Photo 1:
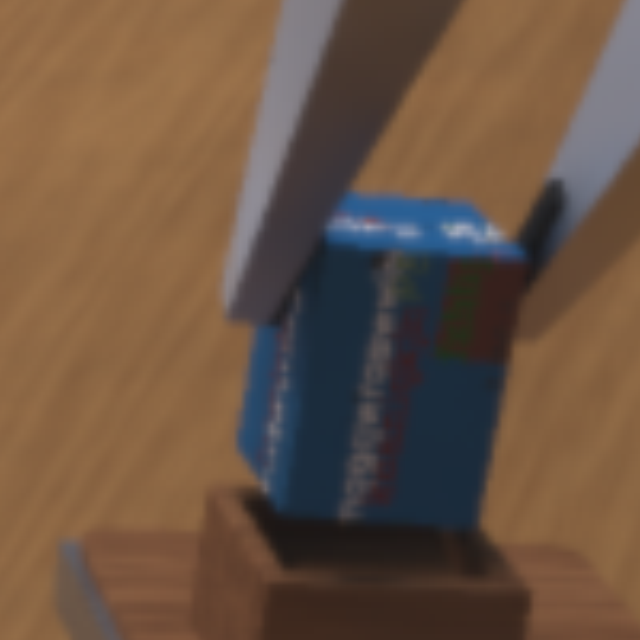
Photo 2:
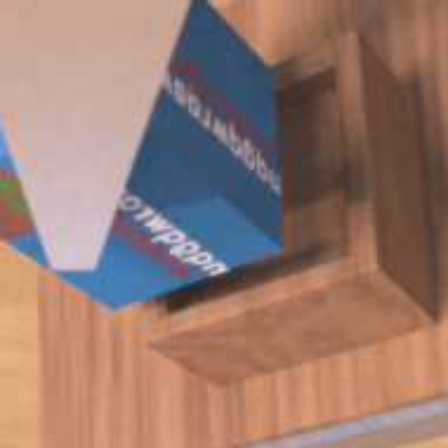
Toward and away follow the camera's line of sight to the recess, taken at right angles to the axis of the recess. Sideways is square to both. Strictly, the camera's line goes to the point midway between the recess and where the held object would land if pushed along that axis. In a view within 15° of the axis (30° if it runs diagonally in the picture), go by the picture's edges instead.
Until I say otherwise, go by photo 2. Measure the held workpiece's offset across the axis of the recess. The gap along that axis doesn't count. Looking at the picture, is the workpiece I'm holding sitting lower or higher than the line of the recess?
lower
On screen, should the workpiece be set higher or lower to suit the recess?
higher
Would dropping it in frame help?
No
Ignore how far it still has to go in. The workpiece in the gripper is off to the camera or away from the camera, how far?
Away from the camera, 2.9 mm.
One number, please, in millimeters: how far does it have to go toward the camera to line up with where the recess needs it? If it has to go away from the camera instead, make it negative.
+2.9 mm
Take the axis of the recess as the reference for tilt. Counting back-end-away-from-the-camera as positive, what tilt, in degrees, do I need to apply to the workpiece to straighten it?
-2 degrees
